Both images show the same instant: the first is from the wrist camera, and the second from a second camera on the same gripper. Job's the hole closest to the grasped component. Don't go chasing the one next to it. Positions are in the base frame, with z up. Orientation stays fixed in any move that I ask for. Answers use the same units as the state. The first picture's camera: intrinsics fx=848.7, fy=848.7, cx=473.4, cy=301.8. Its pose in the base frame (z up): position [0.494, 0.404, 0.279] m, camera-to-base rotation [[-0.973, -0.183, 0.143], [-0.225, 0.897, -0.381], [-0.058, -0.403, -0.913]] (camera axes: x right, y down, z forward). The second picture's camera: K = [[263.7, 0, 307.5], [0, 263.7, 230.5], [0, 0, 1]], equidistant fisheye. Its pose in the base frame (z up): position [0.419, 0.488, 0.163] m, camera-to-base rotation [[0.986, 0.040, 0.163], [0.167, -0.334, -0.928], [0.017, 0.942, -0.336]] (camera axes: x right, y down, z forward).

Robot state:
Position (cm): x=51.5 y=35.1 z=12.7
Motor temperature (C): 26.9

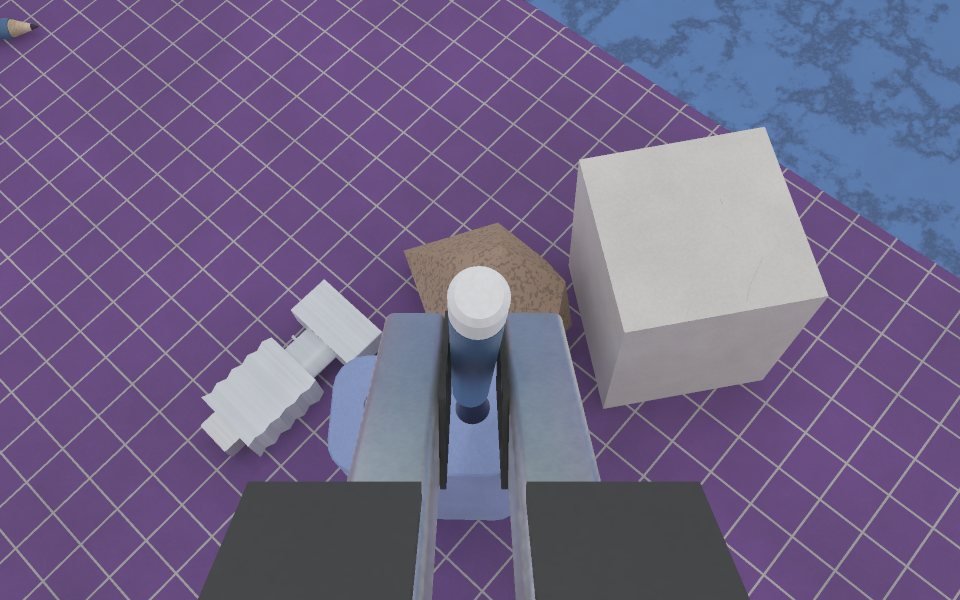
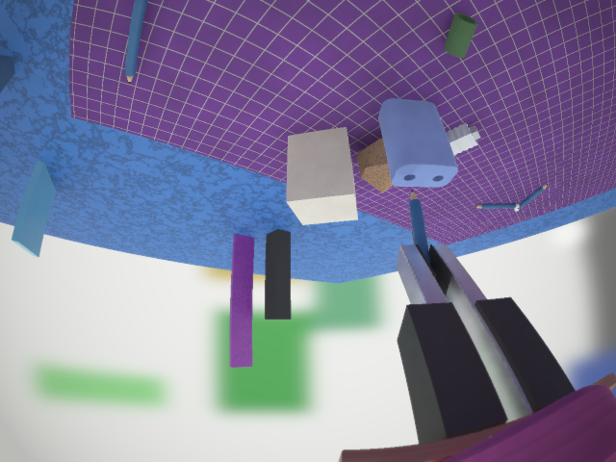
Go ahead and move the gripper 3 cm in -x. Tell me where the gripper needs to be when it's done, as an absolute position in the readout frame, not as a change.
x=48.5 y=35.1 z=12.7
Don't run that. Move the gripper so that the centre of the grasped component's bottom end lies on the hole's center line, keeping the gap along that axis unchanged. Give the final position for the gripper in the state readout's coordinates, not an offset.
x=51.5 y=35.1 z=12.7
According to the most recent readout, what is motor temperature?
26.9 C
